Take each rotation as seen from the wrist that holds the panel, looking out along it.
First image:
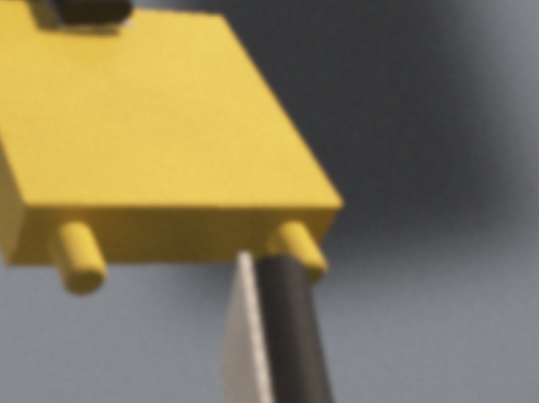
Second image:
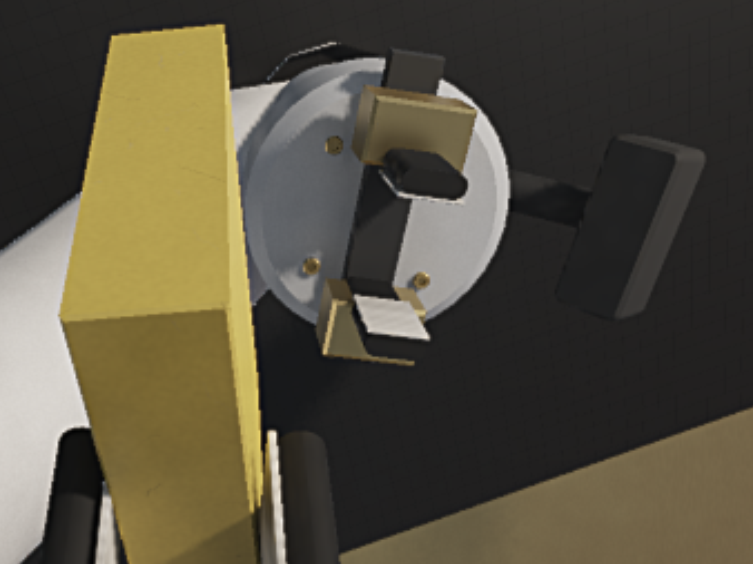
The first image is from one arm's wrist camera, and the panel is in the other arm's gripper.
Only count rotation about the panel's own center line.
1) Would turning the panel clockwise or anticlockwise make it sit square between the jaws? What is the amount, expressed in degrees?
8° clockwise
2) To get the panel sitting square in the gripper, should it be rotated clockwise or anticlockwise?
clockwise
